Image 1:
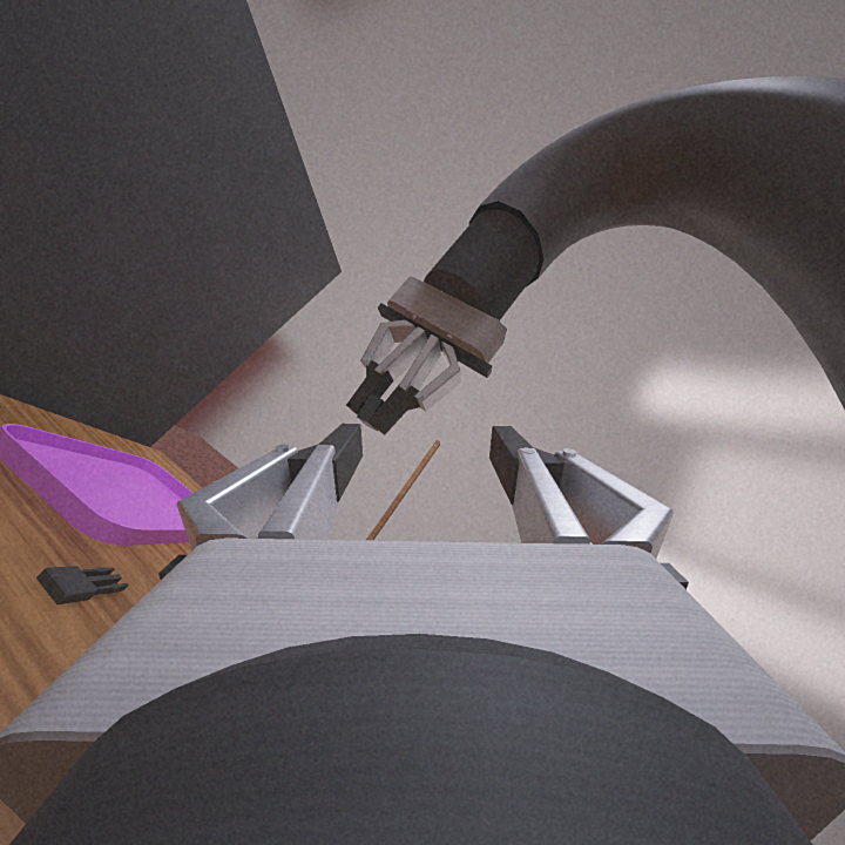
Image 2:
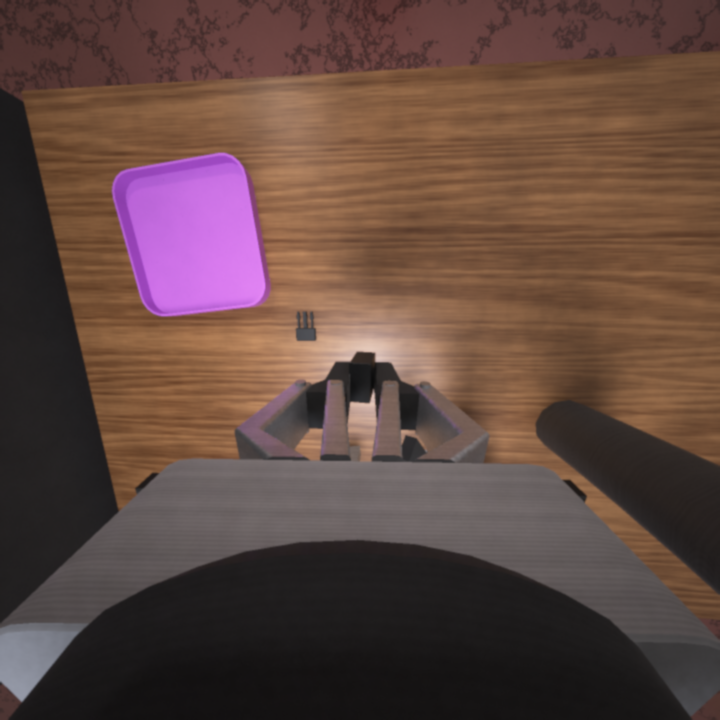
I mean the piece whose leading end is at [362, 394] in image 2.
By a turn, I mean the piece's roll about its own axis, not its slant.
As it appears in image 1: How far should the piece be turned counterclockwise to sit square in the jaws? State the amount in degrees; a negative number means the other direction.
-9
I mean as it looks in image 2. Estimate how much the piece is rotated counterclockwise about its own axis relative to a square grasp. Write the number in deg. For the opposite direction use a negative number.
-9
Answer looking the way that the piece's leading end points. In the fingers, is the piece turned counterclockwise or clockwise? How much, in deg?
clockwise, 9°
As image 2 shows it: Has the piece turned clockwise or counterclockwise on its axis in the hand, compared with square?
clockwise
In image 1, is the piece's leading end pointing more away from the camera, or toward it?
toward
